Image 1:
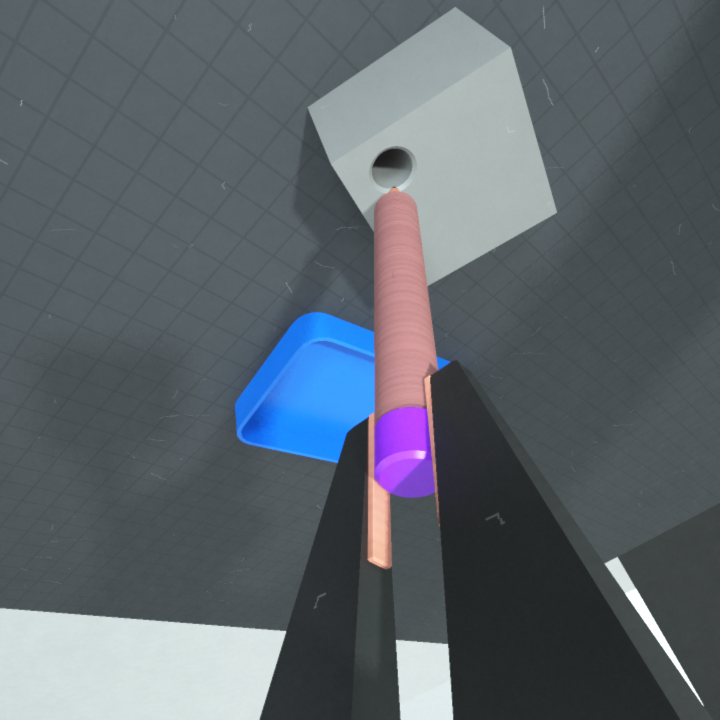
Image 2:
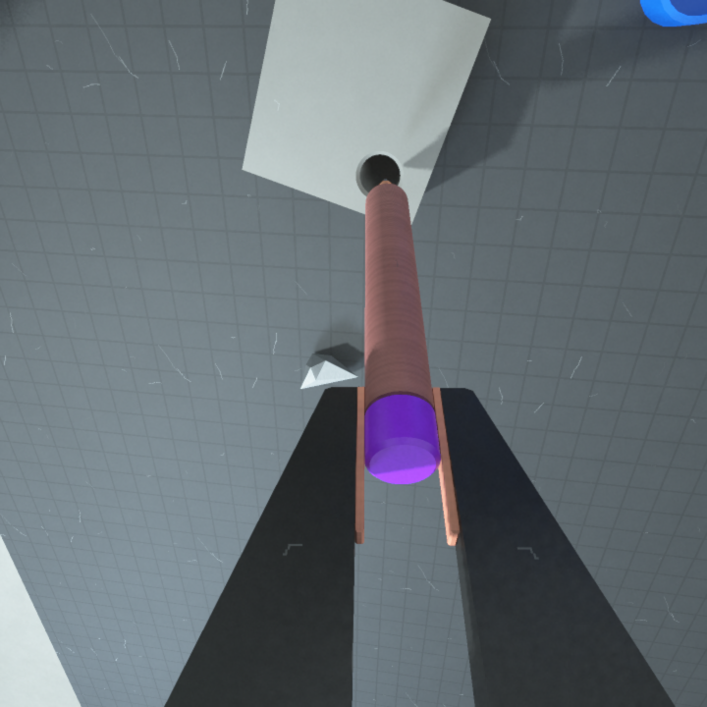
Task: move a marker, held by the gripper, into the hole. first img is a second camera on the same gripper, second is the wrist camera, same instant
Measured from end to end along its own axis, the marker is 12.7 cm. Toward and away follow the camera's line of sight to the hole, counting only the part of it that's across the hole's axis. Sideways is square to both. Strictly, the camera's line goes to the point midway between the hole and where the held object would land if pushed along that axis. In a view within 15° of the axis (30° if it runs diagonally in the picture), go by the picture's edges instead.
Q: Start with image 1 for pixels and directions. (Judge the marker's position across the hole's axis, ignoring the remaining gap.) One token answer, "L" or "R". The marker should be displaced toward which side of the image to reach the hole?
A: R

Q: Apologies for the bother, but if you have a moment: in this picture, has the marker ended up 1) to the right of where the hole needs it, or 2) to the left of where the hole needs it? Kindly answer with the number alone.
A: 2

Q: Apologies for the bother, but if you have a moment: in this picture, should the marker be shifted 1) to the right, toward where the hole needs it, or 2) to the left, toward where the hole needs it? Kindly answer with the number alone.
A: 1

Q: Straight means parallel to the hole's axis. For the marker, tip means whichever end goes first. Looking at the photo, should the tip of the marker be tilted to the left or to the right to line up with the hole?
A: To the left.

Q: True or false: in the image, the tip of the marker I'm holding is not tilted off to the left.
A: True

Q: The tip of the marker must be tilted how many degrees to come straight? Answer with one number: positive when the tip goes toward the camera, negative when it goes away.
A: +10.0°

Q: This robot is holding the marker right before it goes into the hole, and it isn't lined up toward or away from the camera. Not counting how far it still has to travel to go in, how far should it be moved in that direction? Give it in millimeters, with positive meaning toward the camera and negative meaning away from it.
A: +1.1 mm

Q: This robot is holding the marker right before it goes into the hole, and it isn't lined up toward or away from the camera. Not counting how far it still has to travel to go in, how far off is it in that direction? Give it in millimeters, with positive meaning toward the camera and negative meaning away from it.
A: -1.1 mm

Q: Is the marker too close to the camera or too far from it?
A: Too far
